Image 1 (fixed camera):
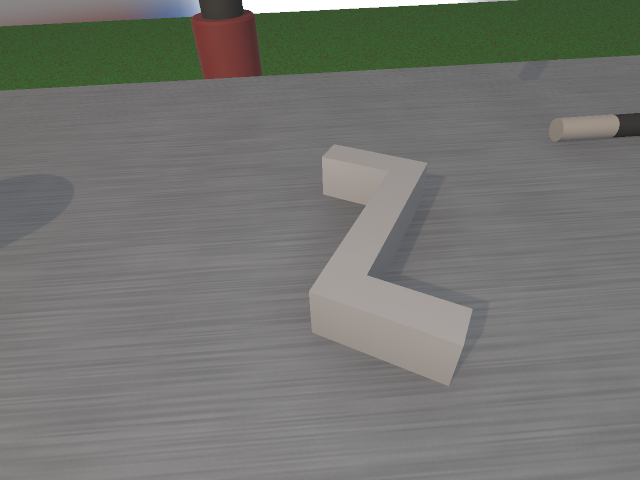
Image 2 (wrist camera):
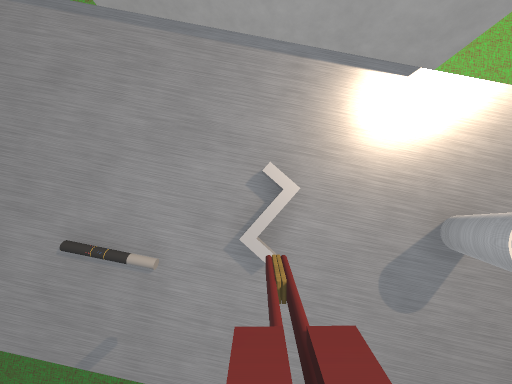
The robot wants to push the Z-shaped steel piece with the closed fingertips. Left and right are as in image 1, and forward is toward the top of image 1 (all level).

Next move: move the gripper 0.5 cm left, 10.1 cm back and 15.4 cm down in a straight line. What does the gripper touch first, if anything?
Nothing
